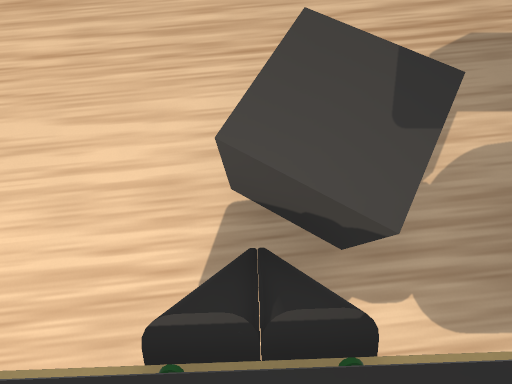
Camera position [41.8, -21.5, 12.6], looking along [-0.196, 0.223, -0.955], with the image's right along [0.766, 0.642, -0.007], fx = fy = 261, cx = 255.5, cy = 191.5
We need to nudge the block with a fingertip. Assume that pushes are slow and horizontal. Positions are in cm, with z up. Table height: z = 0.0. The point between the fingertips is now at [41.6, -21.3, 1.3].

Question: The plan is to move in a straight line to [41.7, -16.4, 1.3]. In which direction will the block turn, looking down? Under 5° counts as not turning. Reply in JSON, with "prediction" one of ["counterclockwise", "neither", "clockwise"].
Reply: {"prediction": "counterclockwise"}
